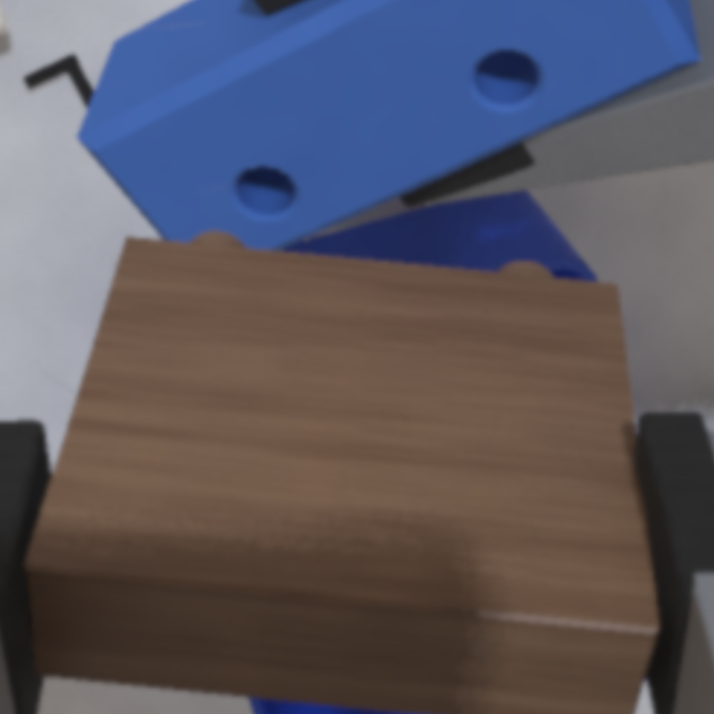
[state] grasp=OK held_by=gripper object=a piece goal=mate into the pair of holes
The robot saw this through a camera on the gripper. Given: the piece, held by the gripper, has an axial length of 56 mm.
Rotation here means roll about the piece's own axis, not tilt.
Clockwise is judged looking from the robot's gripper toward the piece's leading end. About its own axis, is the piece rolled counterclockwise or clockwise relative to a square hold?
clockwise
